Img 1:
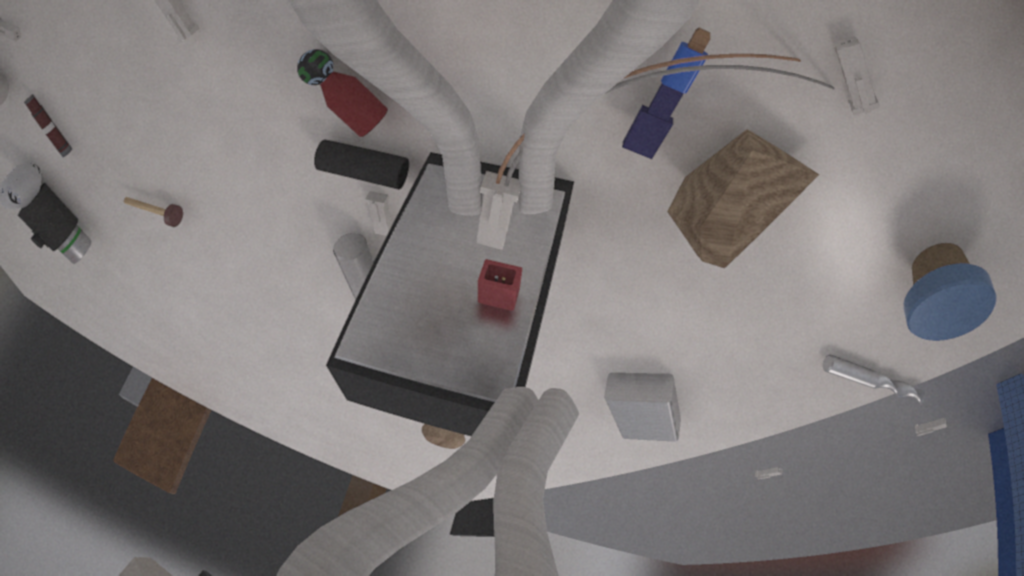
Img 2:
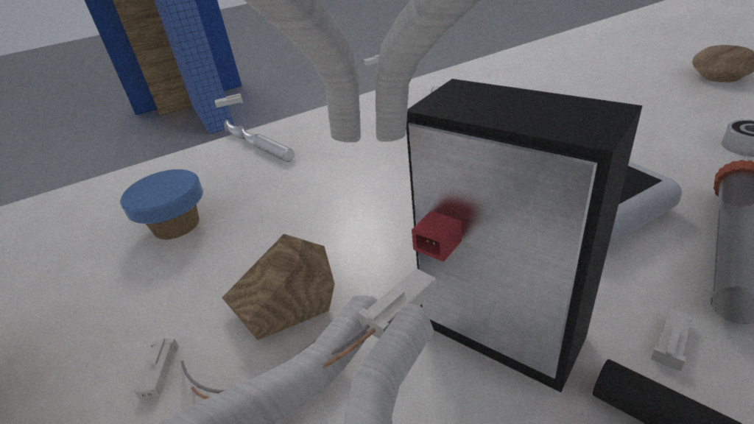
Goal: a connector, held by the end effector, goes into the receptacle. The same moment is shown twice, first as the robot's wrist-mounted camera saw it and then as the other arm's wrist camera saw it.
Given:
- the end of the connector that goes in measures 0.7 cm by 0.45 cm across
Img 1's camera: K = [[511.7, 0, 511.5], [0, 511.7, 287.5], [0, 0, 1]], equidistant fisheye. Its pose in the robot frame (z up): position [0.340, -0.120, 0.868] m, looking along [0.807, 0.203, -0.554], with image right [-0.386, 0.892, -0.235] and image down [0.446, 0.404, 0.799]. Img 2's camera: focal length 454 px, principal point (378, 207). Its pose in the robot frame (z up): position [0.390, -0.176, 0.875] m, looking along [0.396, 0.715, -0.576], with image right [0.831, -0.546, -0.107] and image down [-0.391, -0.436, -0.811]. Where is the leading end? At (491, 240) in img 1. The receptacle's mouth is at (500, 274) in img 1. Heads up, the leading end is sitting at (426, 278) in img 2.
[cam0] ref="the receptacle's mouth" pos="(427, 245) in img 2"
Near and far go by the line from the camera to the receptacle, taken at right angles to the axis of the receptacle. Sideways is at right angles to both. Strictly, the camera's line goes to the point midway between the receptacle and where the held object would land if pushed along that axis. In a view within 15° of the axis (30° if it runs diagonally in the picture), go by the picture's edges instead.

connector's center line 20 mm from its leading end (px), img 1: (501, 188)
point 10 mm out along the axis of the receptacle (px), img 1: (502, 251)
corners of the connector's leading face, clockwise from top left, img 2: (415, 267), (436, 277), (437, 290), (416, 279)
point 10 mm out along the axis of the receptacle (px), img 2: (407, 266)
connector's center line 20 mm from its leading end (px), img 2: (376, 323)
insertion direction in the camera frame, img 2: [0.60, -0.52, 0.62]
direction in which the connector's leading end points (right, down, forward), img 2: [0.67, -0.45, 0.58]
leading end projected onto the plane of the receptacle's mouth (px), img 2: (440, 262)
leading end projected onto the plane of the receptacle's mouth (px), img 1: (490, 257)

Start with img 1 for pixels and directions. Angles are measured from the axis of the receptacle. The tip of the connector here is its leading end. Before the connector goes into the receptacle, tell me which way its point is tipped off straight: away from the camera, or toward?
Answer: Away

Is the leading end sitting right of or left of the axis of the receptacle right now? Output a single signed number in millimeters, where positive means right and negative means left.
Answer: -2.9

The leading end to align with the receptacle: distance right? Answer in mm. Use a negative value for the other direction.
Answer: 2.9

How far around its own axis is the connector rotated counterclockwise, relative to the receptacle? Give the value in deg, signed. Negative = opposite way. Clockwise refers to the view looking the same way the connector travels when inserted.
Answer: 1

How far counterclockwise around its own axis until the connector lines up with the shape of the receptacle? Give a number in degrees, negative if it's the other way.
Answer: -1

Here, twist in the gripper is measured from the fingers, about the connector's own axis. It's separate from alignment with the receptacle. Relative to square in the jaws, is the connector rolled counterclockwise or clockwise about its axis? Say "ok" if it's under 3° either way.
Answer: clockwise

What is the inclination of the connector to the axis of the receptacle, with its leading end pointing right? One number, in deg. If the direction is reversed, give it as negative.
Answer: -5

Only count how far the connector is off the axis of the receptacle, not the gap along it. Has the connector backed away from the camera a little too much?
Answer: Yes

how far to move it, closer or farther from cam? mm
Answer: closer, 5.4 mm

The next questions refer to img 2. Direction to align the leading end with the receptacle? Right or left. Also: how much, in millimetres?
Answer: left, 5.8 mm
